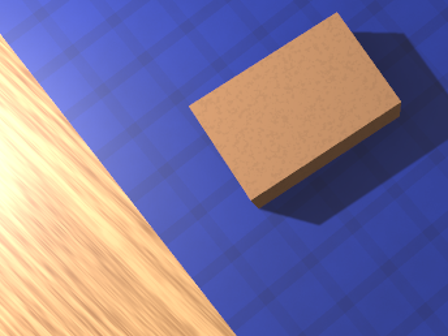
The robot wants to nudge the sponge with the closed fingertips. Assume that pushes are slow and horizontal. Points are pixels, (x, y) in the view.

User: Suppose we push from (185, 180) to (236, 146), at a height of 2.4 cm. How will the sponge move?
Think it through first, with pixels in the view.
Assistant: In the view, it goes mostly right.
The center of mass is at (297, 111). Projected to the push's height, it's at (295, 107).
The push's line passes through the center of mass.
Pushing right, through the center of mass, slides it with almost no turn.
Answer: It slides along with almost no turn.
